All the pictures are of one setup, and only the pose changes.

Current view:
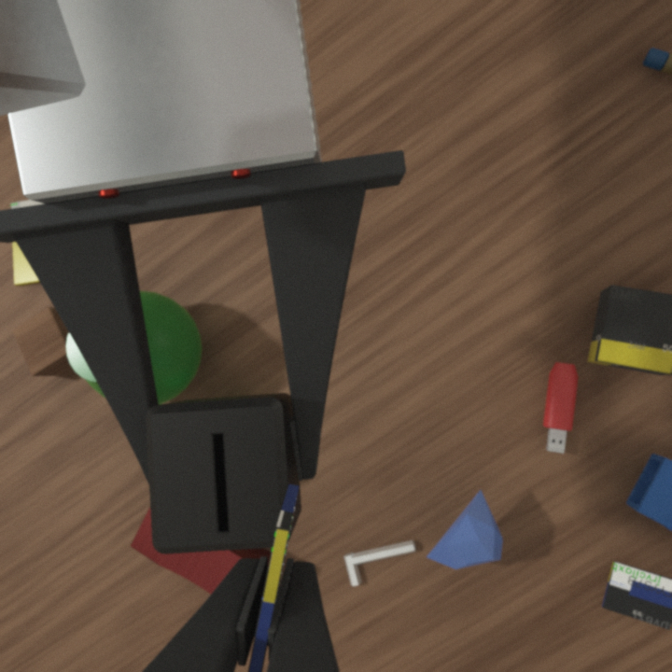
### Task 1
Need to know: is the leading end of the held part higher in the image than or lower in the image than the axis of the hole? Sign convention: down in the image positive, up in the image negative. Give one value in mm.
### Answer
6.9

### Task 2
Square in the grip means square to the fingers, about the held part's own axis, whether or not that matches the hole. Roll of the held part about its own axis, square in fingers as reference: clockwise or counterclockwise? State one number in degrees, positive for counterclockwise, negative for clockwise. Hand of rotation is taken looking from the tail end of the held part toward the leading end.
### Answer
-9.3

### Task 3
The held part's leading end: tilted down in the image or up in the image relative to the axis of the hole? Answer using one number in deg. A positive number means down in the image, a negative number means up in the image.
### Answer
-0.1

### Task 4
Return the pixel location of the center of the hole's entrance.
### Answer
(220, 483)

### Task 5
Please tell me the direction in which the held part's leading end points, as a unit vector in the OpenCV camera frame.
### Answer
[-0.02, 0.06, 1.00]

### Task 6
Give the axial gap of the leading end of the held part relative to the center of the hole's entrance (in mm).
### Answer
26.1 mm

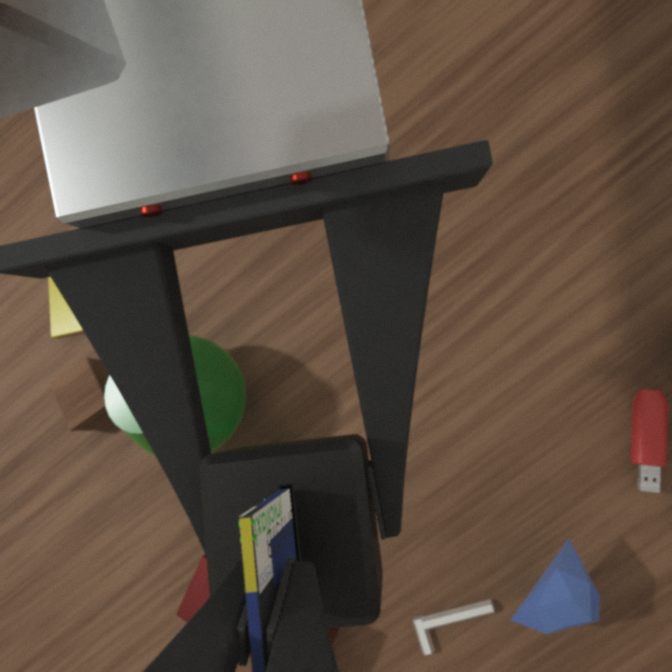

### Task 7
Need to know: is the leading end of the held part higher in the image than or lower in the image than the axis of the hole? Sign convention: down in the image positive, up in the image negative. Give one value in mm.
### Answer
0.2

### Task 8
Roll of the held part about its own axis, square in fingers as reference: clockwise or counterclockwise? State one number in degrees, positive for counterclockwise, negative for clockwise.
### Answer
8.8

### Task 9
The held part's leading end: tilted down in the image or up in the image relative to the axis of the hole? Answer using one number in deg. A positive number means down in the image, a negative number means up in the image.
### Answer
0.0

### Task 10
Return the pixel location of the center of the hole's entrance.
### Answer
(291, 546)

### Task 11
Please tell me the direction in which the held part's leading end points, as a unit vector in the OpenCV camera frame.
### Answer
[0.10, 0.13, 0.99]

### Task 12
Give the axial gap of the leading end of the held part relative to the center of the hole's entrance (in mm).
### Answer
1.8 mm

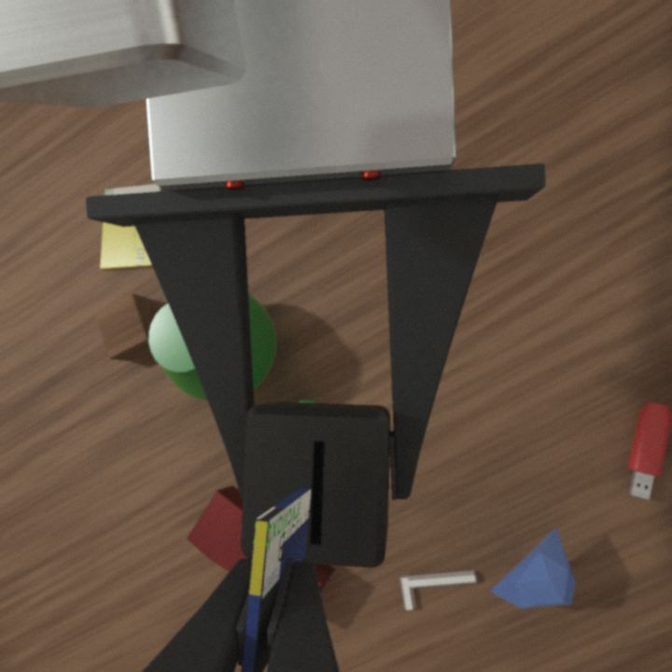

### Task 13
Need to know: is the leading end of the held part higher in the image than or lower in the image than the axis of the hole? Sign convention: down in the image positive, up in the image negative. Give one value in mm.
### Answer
7.0

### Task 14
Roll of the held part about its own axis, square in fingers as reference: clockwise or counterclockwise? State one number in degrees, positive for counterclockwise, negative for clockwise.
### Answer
-3.1

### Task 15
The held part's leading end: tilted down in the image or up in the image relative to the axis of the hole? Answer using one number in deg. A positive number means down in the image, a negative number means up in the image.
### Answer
1.7

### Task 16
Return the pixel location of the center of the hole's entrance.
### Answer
(317, 493)

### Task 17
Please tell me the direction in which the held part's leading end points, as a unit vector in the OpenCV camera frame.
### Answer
[0.15, 0.11, 0.98]

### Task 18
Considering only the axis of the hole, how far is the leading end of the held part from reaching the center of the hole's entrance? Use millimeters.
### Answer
Unclear when looking along the axis: about 13 to 28 mm. A look from the side would help.

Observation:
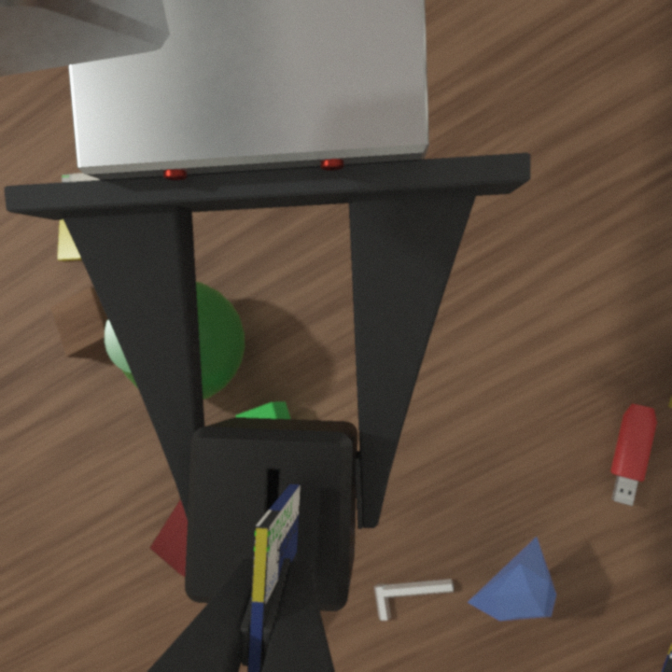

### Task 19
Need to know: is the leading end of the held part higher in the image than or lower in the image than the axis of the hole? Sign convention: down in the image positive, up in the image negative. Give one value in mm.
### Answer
1.9

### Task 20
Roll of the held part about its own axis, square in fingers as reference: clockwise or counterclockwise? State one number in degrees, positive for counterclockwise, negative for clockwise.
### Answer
-1.1

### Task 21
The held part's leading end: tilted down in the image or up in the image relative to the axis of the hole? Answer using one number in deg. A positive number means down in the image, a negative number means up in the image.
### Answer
-0.1

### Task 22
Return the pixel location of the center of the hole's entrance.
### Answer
(271, 528)

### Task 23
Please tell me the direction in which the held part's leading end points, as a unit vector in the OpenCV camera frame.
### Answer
[0.08, 0.06, 0.99]

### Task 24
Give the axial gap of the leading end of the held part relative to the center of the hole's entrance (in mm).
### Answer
4.3 mm

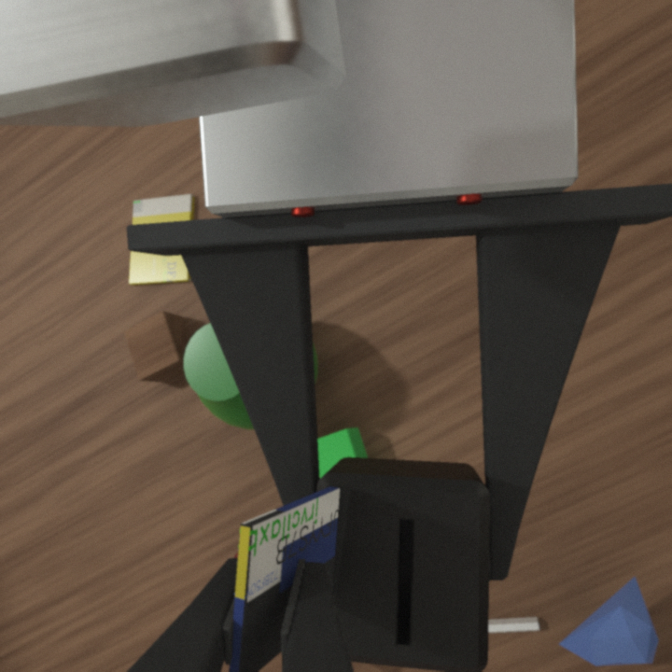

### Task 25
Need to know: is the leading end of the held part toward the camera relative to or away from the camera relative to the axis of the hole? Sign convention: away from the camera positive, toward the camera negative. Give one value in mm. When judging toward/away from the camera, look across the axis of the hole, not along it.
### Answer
-2.6

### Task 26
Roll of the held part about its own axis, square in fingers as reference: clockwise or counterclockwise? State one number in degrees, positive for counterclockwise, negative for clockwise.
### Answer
-2.9

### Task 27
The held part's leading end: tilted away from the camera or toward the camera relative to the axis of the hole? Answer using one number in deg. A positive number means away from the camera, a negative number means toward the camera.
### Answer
-5.9

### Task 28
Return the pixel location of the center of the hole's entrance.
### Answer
(404, 582)

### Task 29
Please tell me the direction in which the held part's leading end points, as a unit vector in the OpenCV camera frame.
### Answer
[0.42, 0.06, 0.90]

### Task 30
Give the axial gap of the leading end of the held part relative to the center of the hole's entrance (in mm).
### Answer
2.5 mm

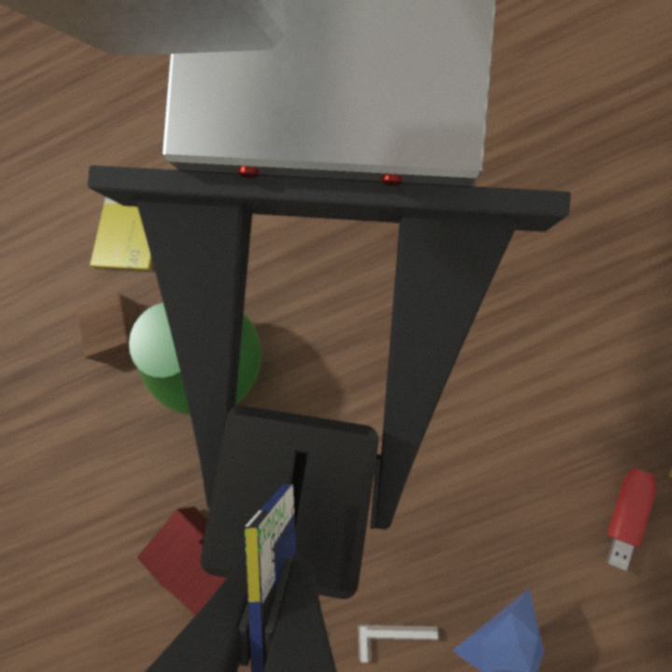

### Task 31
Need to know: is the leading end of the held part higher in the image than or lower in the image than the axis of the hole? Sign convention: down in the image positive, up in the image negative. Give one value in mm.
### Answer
5.8

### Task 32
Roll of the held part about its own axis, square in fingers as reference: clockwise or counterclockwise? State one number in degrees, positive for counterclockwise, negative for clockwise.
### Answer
4.9

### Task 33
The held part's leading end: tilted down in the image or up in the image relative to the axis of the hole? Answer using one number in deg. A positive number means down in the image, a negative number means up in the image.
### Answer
-6.4

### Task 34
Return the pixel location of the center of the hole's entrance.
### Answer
(292, 508)

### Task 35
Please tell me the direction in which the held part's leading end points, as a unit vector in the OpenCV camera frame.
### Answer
[0.08, 0.06, 0.99]

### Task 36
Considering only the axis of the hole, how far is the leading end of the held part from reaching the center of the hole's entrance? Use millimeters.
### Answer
Unclear when looking along the axis: about 1 to 15 mm. A look from the side would help.
